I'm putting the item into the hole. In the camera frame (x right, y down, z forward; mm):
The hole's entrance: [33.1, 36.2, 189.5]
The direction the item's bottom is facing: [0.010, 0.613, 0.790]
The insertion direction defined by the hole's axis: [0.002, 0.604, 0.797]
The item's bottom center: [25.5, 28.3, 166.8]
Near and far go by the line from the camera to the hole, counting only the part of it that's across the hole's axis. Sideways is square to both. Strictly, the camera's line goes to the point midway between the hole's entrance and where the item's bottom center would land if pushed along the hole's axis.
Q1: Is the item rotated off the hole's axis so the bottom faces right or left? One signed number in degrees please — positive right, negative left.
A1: 1

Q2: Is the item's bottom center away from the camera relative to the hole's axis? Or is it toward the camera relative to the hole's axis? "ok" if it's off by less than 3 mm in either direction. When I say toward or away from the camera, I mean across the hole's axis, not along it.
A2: Toward

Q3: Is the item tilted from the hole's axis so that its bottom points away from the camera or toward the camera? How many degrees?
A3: 0°

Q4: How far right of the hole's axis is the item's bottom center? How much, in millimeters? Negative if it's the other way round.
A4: -4.7
